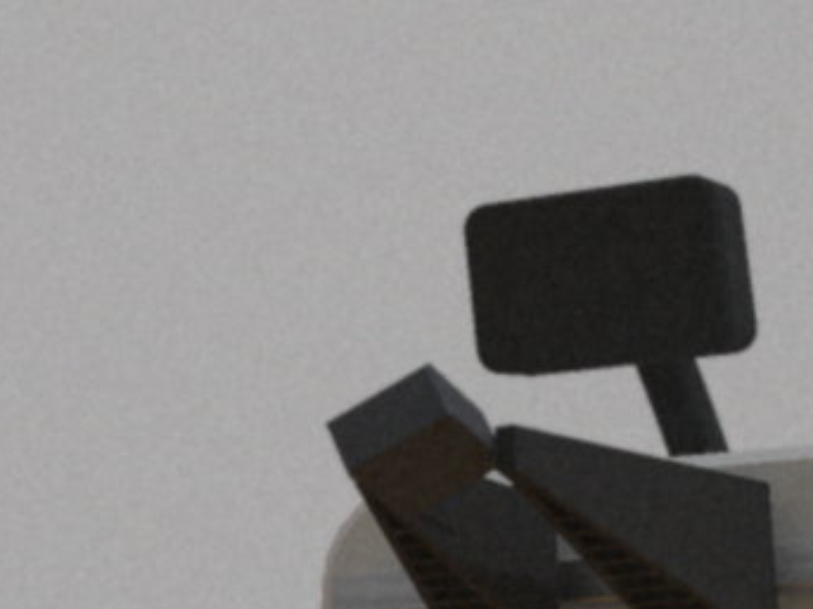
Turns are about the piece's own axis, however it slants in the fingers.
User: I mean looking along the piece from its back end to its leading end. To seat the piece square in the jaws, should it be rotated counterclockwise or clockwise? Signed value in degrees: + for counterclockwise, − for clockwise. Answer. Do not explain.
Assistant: 25
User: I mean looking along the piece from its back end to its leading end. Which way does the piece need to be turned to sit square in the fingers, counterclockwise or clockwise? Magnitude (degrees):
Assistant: counterclockwise, 25°
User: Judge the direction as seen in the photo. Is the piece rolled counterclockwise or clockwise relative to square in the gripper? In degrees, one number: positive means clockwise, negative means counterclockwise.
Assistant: -25
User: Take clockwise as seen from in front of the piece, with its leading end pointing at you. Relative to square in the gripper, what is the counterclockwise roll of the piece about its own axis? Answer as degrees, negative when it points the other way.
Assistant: 25
